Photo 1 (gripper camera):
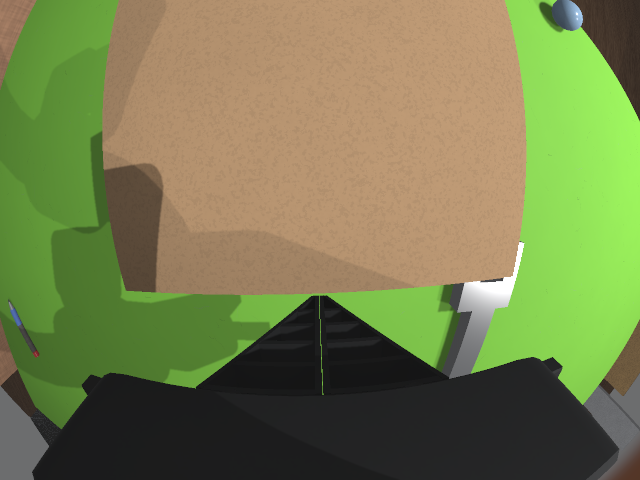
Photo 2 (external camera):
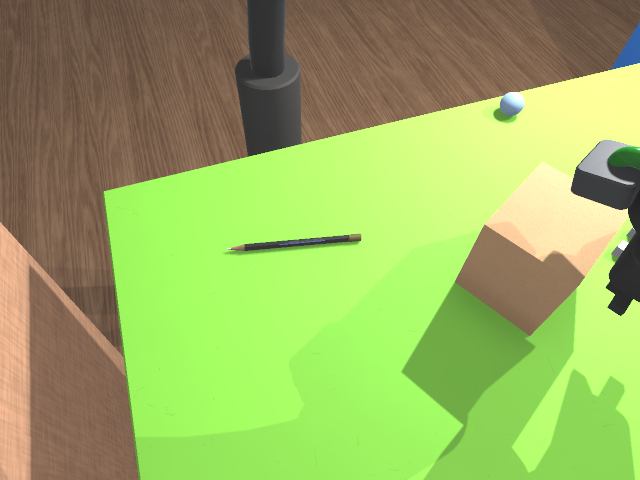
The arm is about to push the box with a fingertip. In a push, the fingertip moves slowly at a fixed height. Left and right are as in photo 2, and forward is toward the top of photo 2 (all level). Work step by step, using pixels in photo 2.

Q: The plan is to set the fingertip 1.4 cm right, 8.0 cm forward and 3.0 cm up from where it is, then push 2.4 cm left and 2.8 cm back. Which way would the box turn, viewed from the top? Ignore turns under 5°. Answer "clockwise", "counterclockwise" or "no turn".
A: Center of mass: (536, 249)
Path: (612, 196) to (597, 220)
Looking along the push, its line passes 2.7 cm left of the center of mass.
Pushing on the left turns it clockwise.
Answer: clockwise
